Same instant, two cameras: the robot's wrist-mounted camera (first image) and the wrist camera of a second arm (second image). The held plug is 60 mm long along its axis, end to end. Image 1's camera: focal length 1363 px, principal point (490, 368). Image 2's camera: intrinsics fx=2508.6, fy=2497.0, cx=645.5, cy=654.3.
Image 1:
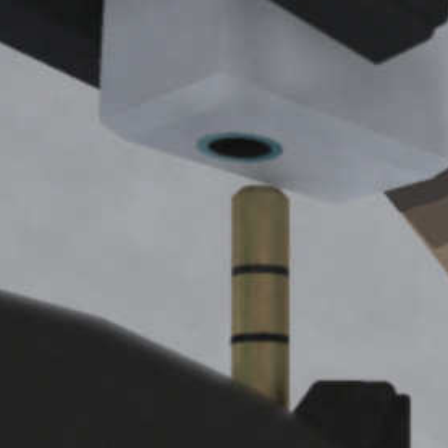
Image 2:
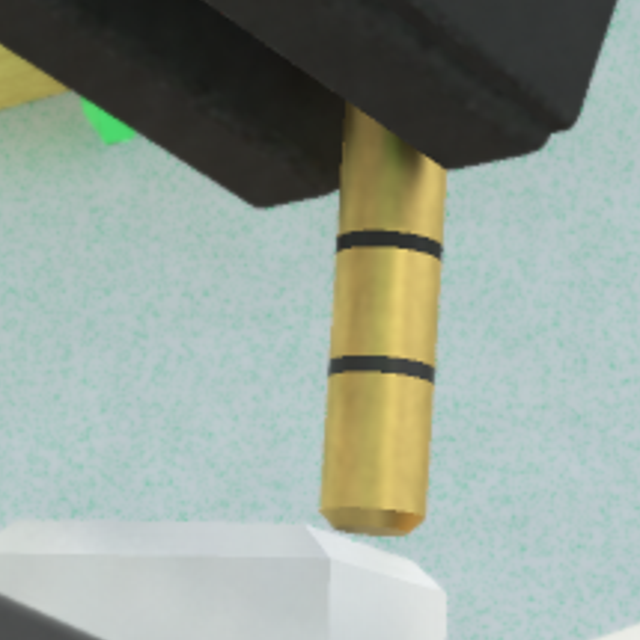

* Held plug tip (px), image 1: (260, 189)
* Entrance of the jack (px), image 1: (240, 147)
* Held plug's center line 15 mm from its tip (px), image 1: (260, 323)
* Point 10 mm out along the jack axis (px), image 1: (236, 241)
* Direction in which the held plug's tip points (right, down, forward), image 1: [-0.02, -0.99, 0.12]
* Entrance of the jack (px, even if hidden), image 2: (217, 534)
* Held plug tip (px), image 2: (371, 531)
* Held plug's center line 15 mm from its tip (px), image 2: (387, 284)
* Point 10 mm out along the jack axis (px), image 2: (222, 358)
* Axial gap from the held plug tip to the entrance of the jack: 0.0010 m
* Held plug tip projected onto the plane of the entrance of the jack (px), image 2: (371, 547)
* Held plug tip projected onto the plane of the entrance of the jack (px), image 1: (260, 181)

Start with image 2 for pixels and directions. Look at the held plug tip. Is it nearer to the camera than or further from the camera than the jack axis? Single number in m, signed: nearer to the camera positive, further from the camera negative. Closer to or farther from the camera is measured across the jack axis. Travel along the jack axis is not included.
-0.0067

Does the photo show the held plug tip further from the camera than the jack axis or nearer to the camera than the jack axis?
Further

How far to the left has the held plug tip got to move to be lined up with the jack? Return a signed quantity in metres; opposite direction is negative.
0.0088

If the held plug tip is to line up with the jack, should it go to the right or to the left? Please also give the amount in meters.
0.0088 m left

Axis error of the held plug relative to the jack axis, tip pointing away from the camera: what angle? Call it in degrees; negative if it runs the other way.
-3.0

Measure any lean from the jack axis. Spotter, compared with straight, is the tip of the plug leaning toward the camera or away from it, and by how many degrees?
Toward the camera, 3.0°

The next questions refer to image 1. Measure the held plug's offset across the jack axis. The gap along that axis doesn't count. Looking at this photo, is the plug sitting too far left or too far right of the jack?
It's sitting too far right.

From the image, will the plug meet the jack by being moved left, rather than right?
Yes
